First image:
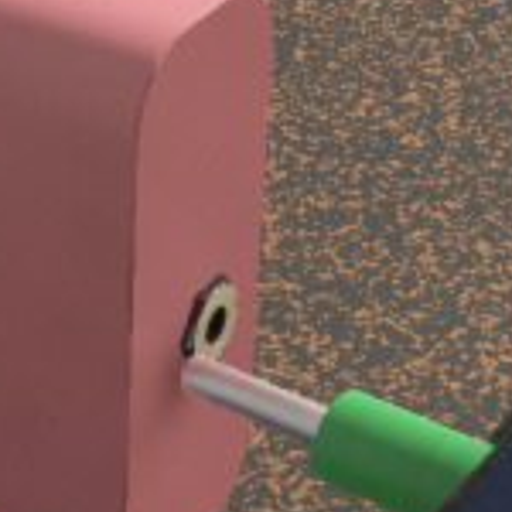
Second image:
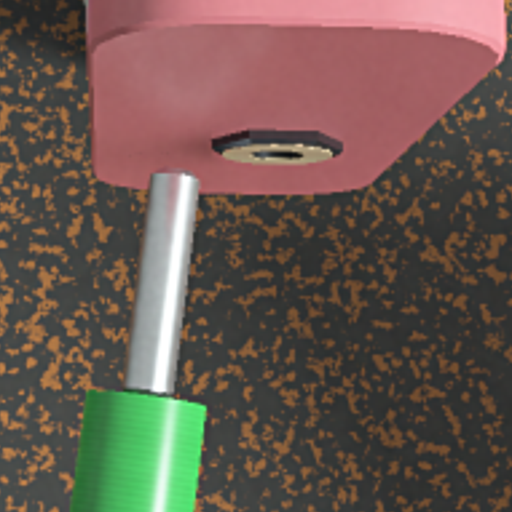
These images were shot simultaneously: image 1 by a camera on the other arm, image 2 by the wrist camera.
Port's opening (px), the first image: [215, 325]
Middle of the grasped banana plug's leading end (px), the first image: [187, 371]
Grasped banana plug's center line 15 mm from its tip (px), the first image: [312, 424]
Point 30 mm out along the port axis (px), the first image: [484, 423]
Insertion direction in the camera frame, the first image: [-0.85, -0.30, 0.42]
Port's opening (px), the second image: [277, 154]
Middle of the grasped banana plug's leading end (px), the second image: [175, 171]
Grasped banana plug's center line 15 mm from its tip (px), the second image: [151, 360]
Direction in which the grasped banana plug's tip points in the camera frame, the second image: [0.14, -0.96, 0.25]
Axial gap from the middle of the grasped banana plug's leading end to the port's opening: 1.5 mm
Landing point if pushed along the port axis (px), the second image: [176, 153]
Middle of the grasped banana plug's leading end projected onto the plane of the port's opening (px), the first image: [174, 366]
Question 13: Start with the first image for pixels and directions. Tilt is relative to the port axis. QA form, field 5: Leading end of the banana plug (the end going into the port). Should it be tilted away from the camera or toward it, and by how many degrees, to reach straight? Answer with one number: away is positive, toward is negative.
-6°
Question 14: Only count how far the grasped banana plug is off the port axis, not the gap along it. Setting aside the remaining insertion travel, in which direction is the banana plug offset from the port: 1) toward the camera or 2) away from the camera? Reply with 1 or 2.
1
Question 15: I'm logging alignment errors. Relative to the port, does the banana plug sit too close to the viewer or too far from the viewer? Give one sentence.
It sits too close to the viewer.
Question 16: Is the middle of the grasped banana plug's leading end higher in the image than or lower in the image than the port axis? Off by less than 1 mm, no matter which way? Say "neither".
Lower
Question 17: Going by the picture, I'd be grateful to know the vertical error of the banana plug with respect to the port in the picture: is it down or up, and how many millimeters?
Down, 5.3 mm
